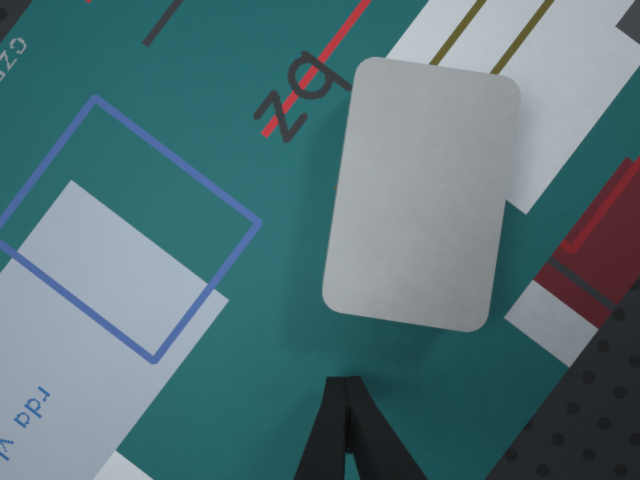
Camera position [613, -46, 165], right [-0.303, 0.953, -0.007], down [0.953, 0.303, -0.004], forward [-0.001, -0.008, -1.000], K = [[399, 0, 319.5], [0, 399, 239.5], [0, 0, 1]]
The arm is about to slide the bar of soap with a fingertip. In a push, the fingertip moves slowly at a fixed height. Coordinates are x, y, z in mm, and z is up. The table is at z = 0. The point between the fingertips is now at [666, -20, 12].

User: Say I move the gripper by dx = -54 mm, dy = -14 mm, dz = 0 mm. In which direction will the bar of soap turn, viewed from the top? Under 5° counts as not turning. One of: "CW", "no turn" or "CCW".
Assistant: CW
